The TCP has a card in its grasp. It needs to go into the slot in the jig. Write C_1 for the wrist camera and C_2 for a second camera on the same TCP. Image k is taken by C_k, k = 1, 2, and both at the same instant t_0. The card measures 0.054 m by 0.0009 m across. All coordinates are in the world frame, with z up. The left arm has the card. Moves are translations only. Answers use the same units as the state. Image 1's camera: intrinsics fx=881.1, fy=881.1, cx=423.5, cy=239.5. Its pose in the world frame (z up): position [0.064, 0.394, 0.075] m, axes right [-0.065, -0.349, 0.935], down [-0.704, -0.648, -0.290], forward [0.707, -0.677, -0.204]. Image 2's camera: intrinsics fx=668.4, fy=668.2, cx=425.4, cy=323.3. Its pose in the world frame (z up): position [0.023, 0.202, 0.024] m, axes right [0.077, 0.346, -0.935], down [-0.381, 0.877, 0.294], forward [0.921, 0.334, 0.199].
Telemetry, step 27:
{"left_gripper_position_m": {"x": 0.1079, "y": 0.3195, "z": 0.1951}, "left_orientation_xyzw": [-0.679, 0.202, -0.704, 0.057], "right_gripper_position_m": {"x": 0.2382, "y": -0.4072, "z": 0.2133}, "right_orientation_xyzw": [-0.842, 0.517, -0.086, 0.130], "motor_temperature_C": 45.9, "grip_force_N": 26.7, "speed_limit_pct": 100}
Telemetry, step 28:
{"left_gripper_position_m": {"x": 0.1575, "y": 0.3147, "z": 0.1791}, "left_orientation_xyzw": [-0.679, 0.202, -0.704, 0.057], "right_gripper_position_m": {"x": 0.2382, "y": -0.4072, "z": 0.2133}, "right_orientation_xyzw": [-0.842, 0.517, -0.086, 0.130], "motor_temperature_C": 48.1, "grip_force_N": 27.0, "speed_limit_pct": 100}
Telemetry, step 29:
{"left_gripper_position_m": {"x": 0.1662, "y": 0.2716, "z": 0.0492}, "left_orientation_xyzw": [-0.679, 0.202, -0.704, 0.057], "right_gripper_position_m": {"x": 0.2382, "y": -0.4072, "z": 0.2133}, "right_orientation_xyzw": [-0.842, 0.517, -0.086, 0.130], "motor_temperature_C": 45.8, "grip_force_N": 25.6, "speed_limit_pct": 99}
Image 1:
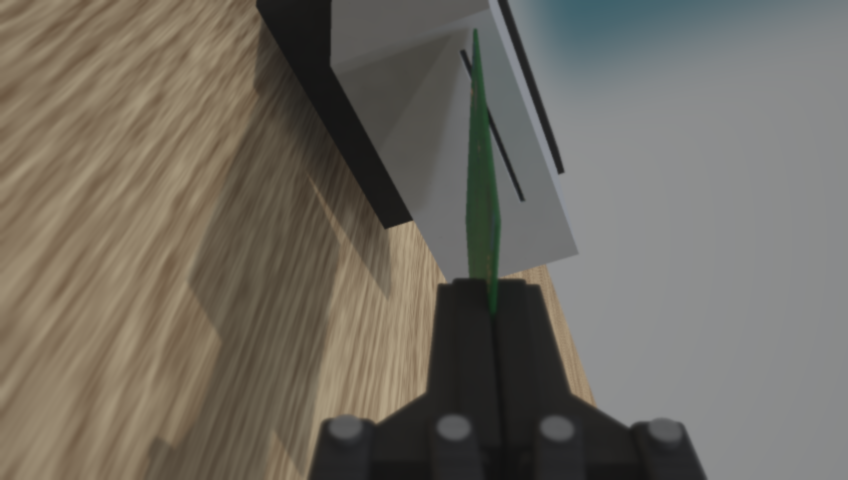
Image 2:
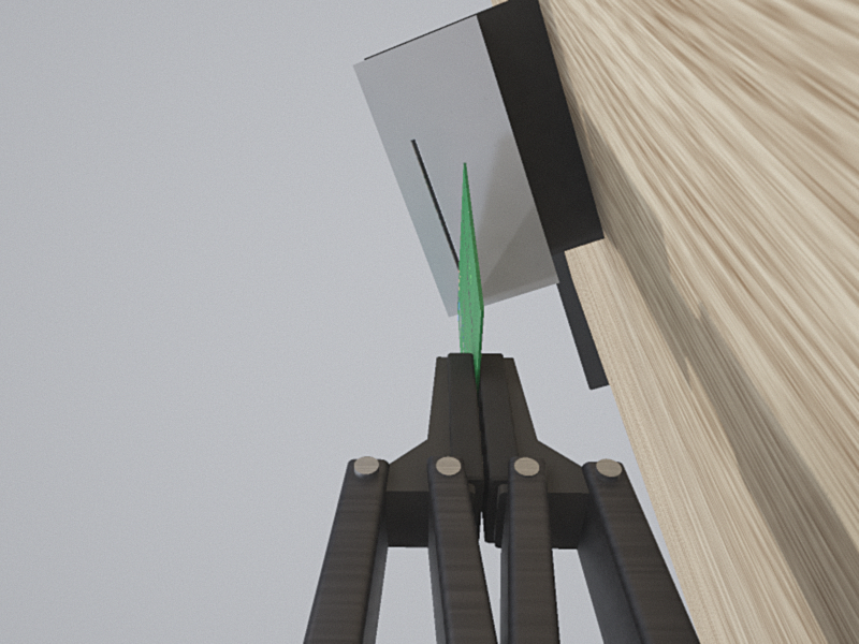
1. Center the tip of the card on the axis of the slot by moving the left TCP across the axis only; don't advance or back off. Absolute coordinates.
{"x": 0.1662, "y": 0.2634, "z": 0.0539}

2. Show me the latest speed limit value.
99%

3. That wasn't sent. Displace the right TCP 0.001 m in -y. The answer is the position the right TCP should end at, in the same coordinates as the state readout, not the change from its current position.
{"x": 0.2382, "y": -0.4082, "z": 0.2133}
